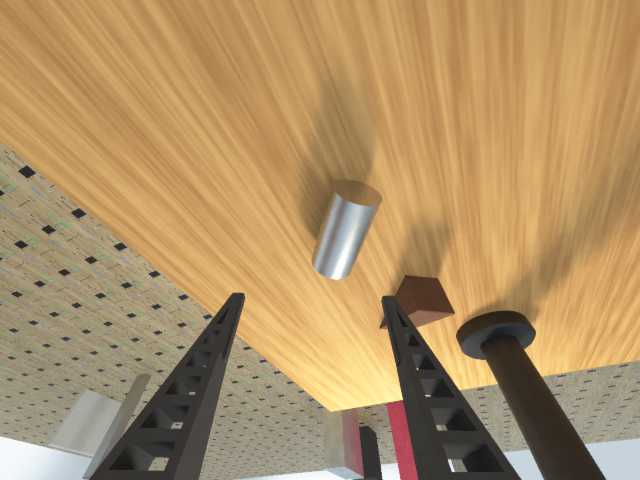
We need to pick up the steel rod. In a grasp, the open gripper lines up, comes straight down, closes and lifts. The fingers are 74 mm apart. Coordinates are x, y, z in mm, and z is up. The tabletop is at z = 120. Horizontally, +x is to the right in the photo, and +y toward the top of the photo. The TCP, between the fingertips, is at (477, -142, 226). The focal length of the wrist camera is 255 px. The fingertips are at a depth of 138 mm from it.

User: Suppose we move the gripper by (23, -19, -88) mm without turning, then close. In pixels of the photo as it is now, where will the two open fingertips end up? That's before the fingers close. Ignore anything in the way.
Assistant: (300, 228) and (386, 230)

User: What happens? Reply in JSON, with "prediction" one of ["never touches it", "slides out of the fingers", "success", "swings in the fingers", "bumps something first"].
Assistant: {"prediction": "success"}
